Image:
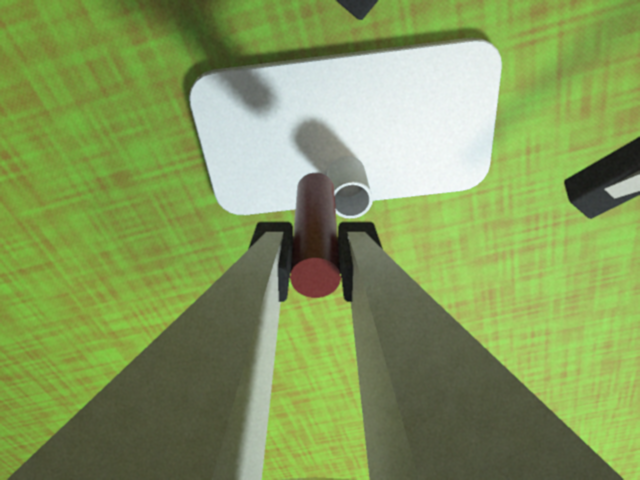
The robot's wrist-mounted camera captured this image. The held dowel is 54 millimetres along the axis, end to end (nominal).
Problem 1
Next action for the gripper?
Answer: Swing the held dowel's tail end 2° to the far side, pivoting on its leading end. Shift the held dowel 13 mm right and 12 mm to the far side. Then push it straight in.
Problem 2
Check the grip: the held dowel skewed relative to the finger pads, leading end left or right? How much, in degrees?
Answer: 0°
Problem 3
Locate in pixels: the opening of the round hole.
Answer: (351, 200)
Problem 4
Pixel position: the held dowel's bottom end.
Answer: (315, 189)
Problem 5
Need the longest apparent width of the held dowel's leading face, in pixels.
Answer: 37 px
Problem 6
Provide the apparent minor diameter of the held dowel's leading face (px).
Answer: 33 px
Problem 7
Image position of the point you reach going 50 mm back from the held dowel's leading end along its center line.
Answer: (315, 270)
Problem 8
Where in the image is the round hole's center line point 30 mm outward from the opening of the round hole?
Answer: (359, 244)
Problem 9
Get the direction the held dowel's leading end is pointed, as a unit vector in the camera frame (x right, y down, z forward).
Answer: [0.00, -0.55, 0.84]
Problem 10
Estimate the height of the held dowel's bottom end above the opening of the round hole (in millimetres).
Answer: 8 mm
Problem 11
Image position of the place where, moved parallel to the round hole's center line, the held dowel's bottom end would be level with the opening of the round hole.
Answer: (314, 179)
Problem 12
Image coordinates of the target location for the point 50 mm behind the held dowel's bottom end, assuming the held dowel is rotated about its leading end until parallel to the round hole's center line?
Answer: (320, 274)
